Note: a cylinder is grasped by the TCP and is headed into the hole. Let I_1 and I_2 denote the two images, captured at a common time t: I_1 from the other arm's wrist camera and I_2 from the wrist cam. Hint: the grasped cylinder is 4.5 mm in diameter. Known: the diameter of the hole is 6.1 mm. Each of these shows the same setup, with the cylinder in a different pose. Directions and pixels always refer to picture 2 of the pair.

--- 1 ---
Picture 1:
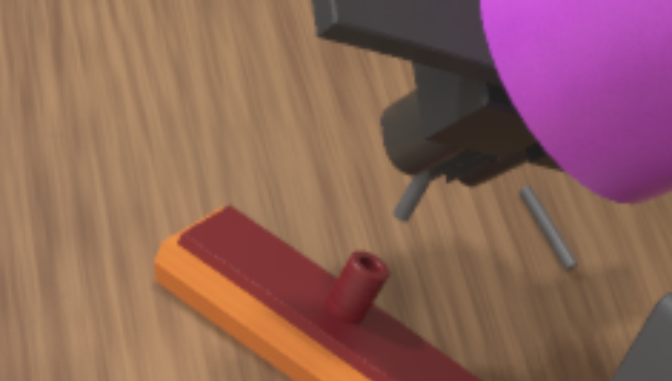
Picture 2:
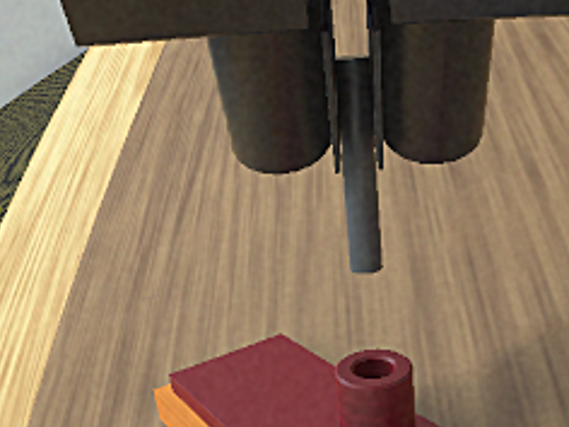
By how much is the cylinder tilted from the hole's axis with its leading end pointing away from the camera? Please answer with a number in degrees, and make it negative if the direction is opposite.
0
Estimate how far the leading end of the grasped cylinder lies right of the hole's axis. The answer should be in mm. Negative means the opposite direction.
0.0
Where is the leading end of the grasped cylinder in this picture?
(366, 267)
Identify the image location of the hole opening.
(373, 366)
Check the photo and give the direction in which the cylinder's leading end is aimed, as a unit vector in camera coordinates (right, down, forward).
[0.06, 0.98, 0.18]
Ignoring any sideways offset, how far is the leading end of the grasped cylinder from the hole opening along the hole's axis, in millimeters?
16.3 mm

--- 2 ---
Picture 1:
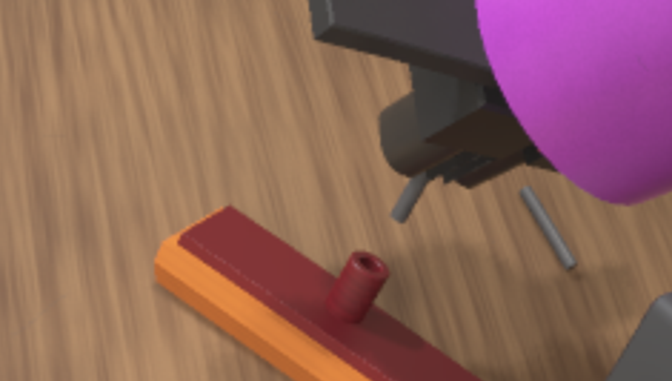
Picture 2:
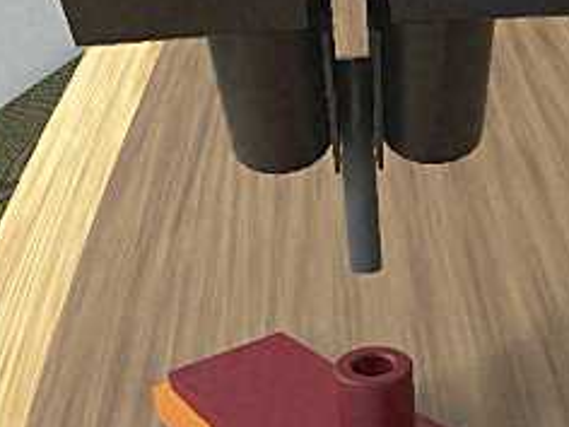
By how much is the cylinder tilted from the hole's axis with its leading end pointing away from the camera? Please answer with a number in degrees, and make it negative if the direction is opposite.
0
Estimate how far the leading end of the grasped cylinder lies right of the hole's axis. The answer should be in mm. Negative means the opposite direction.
0.0
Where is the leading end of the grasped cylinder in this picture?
(366, 267)
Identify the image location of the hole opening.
(373, 364)
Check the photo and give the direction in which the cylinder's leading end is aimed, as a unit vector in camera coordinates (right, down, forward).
[0.05, 0.98, 0.18]
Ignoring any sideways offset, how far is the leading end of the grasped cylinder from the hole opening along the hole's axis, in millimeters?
15.5 mm

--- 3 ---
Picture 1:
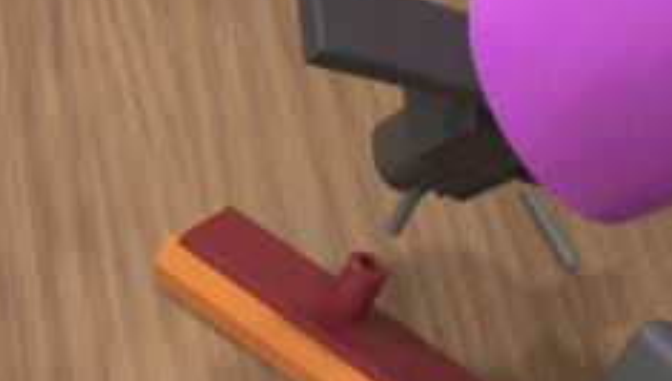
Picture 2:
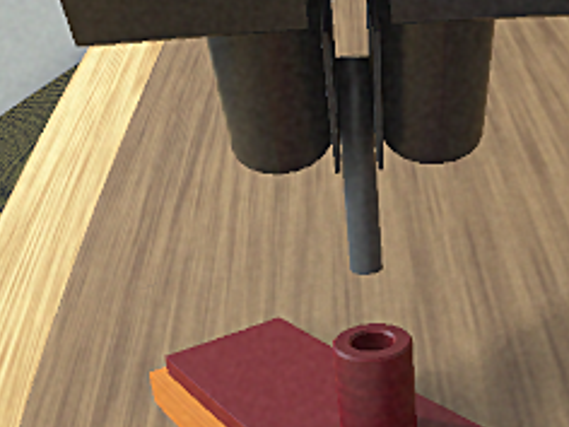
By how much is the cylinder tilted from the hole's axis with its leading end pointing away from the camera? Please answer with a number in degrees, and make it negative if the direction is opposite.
0
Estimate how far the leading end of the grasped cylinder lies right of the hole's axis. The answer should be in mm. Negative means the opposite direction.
-0.1
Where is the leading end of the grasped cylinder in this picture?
(366, 268)
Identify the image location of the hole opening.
(372, 340)
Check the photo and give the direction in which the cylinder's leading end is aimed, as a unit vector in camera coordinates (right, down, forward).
[0.06, 0.98, 0.16]
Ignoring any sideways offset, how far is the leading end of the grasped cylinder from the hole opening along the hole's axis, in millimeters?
11.5 mm
